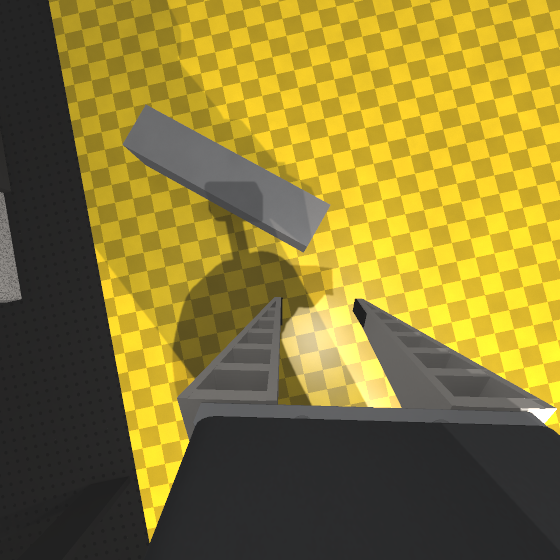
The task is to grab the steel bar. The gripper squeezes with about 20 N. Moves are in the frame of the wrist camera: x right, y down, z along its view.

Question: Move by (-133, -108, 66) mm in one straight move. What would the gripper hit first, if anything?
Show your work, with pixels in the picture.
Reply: Path of the gripper's tip: (318, 304) to (167, 184)
Height above the table: 85 mm to 25 mm
After 164 mm, a finger hits the steel bar at (207, 191).
Answer: The steel bar
